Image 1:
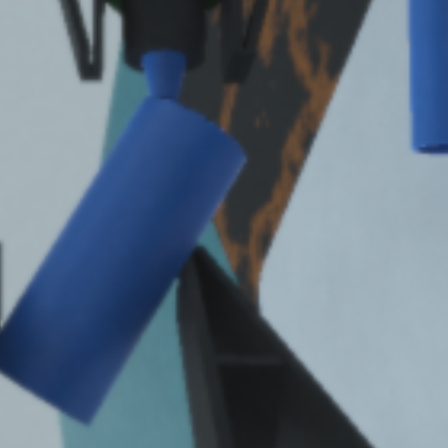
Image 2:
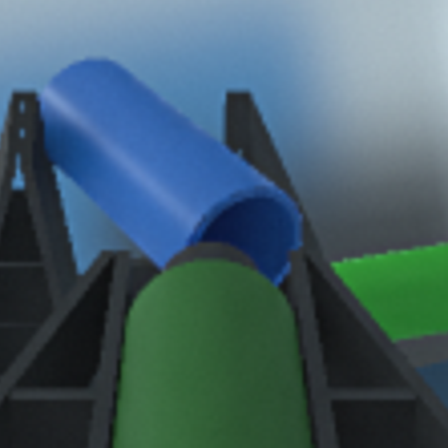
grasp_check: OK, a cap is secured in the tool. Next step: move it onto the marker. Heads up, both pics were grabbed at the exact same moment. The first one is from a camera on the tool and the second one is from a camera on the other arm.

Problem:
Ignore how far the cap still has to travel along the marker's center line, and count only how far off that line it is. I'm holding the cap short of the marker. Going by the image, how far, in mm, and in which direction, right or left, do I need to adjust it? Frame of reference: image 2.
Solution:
4.0 mm, left

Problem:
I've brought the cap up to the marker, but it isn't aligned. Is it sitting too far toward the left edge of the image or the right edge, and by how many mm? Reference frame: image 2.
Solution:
The right edge, 4.0 mm

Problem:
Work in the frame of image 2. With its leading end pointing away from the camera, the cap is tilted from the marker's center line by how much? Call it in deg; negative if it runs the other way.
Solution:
8

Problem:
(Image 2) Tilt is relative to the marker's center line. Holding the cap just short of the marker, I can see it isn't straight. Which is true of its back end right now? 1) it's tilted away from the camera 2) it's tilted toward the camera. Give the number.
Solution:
2

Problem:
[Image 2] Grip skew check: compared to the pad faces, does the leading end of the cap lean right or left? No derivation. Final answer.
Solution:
Right

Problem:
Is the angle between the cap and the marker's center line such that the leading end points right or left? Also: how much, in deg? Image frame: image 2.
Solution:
30° right

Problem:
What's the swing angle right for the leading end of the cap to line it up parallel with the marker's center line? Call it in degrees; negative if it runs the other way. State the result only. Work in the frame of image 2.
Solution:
-30

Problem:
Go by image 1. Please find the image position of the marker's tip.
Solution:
(164, 101)

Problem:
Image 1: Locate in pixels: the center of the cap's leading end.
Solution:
(194, 128)

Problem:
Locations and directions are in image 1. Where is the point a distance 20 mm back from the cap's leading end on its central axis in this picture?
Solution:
(120, 251)

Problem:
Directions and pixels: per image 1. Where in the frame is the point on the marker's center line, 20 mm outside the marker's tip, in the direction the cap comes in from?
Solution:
(165, 239)

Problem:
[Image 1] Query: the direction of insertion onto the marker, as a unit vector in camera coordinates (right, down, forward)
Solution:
[0.01, -0.95, 0.31]

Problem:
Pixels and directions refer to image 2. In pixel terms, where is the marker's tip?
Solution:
(209, 263)

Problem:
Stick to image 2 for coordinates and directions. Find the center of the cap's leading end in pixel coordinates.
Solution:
(244, 251)

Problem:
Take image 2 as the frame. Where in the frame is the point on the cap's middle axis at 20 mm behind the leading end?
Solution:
(161, 178)

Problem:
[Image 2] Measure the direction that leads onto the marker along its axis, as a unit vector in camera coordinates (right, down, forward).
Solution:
[0.00, 0.38, -0.93]

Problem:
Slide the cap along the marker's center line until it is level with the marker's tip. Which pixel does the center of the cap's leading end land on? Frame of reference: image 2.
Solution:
(245, 267)

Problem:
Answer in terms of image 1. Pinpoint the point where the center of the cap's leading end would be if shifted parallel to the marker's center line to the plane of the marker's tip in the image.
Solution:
(193, 100)

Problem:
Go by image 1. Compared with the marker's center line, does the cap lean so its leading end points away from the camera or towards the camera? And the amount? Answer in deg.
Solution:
3° towards

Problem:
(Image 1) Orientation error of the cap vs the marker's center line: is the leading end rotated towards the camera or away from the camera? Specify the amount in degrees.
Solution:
3° towards
